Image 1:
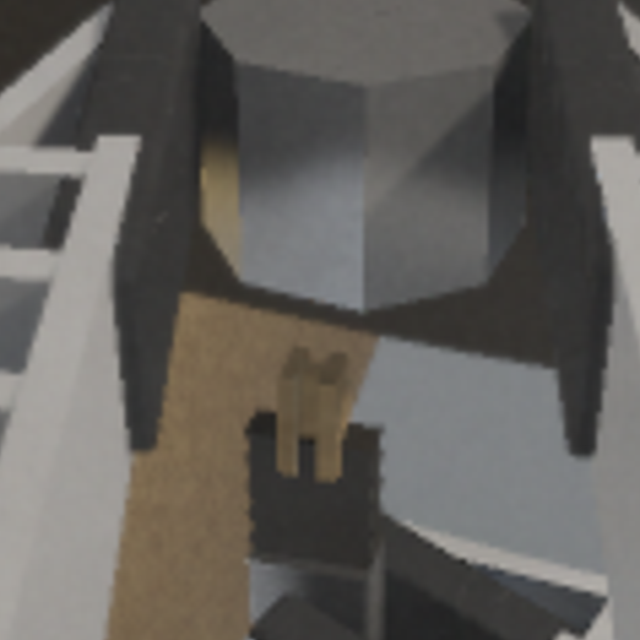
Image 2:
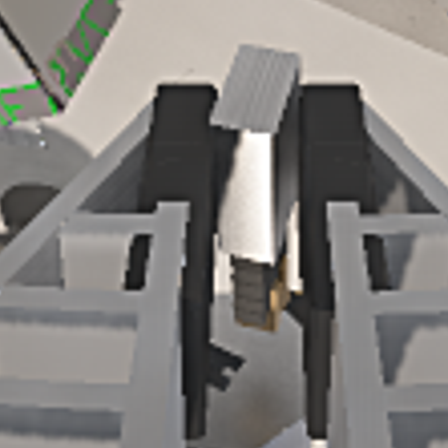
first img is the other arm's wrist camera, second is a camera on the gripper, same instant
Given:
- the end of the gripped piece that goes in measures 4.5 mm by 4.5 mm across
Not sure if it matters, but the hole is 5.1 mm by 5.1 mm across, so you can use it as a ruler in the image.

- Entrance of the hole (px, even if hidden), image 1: (366, 219)
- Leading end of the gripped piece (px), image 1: (313, 365)
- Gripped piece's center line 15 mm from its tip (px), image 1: (315, 513)
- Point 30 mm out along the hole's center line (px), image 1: (363, 521)
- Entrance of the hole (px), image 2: (216, 366)
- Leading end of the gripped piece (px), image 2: (262, 313)
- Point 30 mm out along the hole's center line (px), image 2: (204, 226)
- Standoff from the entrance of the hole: 11 mm
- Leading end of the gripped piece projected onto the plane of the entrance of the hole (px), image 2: (263, 357)
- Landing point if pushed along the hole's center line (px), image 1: (312, 247)
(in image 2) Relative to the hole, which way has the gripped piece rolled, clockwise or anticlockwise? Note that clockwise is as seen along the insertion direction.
Anticlockwise
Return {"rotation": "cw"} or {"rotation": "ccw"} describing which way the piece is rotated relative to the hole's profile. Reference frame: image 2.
{"rotation": "ccw"}
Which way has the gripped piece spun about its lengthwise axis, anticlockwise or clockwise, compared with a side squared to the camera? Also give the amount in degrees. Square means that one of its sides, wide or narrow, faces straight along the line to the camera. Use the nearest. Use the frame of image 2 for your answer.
Can't tell exactly from this view: probably between 42° clockwise and 13° clockwise. I'd look again from closer, or from another side.
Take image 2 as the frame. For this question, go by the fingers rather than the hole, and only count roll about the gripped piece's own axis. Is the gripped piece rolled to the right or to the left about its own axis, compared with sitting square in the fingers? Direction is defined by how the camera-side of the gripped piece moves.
Left
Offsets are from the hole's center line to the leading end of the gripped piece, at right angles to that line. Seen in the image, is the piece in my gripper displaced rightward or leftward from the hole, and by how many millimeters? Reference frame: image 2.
Rightward, 6 mm
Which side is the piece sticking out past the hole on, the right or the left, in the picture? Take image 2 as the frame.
right
